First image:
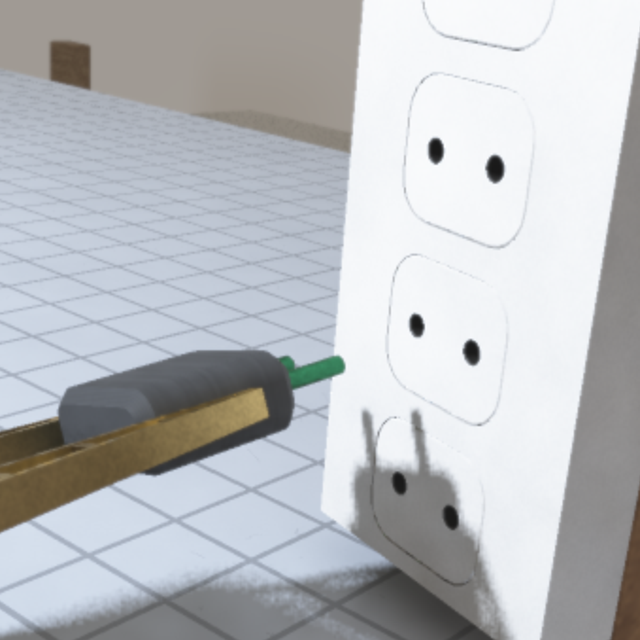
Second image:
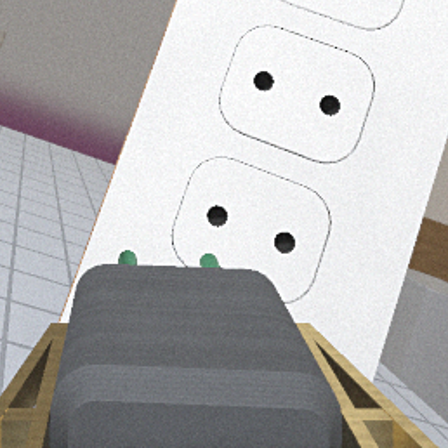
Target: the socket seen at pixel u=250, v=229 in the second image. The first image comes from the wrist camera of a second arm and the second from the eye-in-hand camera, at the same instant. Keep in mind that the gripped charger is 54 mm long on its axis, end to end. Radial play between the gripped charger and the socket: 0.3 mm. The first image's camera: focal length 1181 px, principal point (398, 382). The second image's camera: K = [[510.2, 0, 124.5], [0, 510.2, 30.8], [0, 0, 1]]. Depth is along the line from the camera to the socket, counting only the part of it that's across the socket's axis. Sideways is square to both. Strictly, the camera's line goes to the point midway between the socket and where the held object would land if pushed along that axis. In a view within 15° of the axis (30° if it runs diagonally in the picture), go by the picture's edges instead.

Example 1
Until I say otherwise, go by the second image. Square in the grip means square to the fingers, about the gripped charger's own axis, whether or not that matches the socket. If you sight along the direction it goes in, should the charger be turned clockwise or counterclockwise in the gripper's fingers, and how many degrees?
Counterclockwise, 2.3 degrees
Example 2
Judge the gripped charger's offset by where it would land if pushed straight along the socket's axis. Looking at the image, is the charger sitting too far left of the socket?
Yes
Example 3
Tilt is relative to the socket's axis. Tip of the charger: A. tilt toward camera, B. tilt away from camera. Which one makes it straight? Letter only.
B
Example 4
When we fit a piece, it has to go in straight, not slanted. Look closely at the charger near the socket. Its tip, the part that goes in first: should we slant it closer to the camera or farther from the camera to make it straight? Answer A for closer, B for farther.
B
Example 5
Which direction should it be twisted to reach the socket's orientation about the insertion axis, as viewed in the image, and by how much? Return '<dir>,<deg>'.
clockwise,18.4
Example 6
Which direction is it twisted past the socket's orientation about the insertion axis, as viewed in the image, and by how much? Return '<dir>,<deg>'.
counterclockwise,18.4
